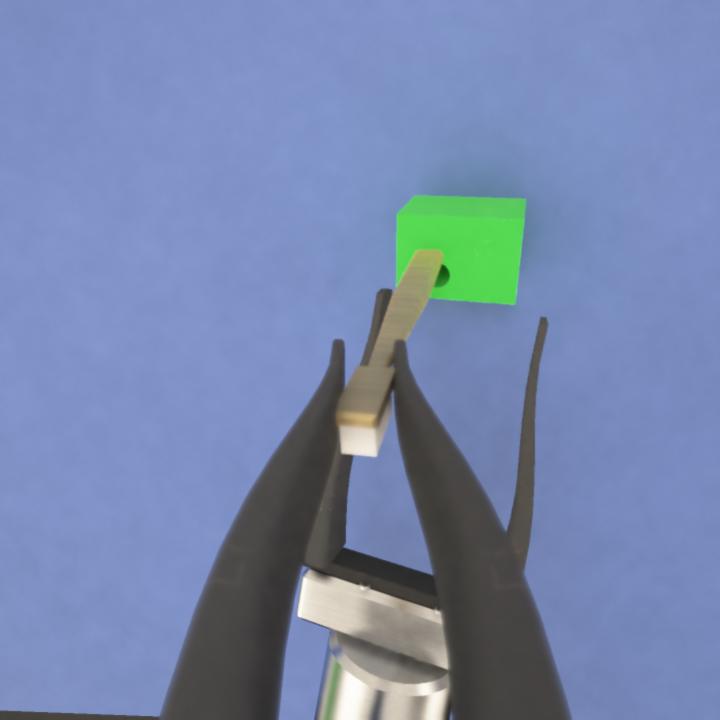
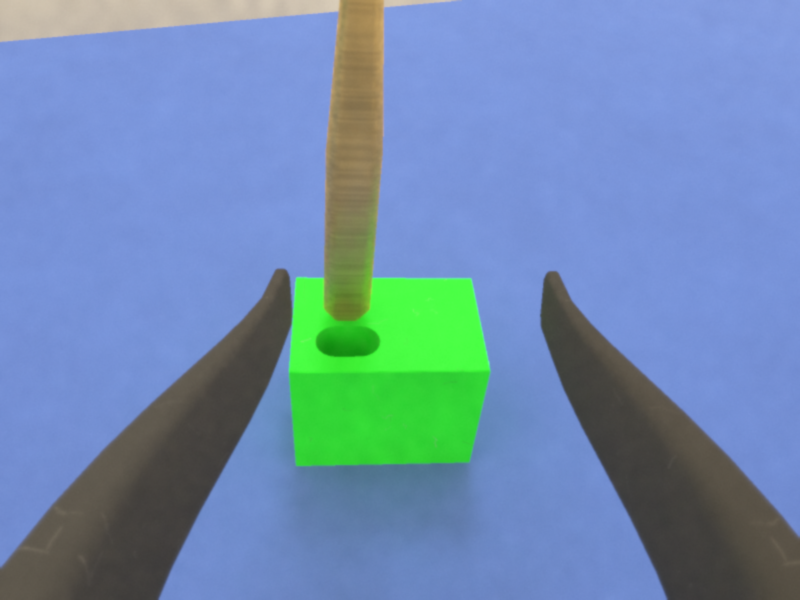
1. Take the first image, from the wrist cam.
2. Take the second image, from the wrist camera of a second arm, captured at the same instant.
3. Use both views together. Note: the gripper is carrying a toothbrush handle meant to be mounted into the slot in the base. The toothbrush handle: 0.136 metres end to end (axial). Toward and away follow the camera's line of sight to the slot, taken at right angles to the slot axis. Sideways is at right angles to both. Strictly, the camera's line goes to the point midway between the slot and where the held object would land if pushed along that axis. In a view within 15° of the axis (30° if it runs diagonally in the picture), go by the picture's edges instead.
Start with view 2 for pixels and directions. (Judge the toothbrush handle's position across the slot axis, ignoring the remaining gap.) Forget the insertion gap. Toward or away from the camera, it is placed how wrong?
Too far away from the camera
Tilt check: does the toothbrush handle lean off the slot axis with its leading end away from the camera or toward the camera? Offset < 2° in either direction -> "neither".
neither
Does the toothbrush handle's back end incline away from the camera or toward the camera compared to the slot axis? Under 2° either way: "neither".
neither
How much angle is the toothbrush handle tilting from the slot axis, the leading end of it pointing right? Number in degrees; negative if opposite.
-2
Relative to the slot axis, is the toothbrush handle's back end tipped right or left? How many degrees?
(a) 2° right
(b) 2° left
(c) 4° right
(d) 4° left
a
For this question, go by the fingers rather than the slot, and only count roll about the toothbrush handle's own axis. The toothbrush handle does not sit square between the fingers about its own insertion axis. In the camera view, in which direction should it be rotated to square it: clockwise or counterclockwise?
Clockwise
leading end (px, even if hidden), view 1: [429, 254]
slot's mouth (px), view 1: [430, 274]
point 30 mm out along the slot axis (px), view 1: [418, 297]
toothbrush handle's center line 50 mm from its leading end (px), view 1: [411, 294]
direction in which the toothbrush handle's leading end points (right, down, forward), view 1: [0.24, -0.45, 0.86]
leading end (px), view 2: [346, 315]
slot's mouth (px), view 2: [347, 341]
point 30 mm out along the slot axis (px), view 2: [349, 257]
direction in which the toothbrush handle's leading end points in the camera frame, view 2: [-0.09, 0.72, 0.69]
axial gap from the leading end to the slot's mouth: 0.3 mm
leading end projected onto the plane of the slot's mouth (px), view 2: [346, 316]
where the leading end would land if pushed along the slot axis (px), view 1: [429, 254]
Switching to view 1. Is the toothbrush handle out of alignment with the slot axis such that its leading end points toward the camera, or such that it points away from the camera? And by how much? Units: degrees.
0°
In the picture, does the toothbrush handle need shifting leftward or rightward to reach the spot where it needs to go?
It needs shifting rightward.
